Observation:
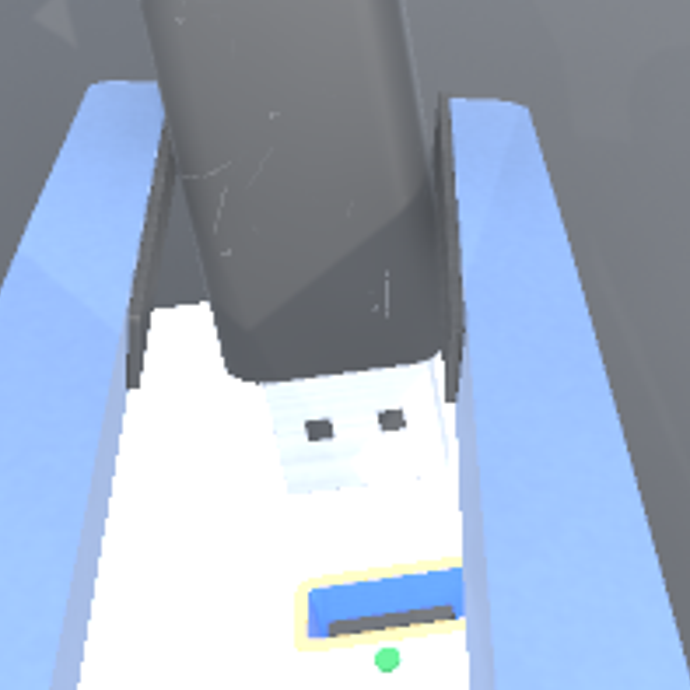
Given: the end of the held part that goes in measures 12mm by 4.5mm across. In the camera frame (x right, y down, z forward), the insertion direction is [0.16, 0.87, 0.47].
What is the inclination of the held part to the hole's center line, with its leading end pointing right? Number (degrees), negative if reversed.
-2
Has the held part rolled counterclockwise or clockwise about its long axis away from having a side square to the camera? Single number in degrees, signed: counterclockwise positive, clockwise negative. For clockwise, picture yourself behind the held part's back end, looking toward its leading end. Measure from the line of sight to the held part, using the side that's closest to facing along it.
-9
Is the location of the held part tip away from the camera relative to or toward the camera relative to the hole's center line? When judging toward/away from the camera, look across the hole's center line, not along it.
away
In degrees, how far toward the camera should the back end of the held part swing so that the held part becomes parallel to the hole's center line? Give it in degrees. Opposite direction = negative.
5
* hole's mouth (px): (388, 603)
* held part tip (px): (369, 467)
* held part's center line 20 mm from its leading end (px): (322, 239)
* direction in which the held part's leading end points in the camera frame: [0.15, 0.91, 0.38]
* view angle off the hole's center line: 42°
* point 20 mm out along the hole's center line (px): (337, 407)
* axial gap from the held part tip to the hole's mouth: 11.1 mm
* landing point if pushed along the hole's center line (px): (395, 571)
